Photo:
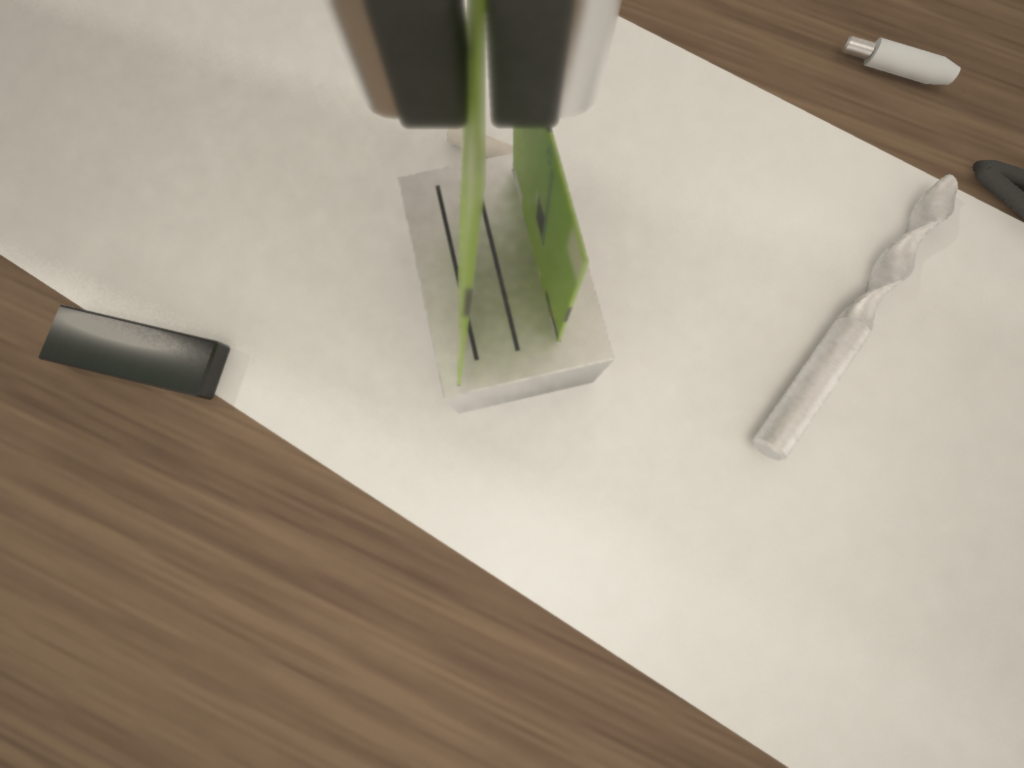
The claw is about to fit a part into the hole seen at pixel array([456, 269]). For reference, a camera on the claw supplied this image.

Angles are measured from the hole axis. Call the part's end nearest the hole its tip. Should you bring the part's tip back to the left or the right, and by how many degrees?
The right, 7.6°
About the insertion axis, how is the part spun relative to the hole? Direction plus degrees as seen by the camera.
CW 12.6°
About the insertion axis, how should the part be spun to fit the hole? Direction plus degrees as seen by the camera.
CCW 12.6°
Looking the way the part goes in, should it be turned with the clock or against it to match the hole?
Against it
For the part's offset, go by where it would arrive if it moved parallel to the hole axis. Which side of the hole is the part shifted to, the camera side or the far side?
The camera side, 8.2 mm.
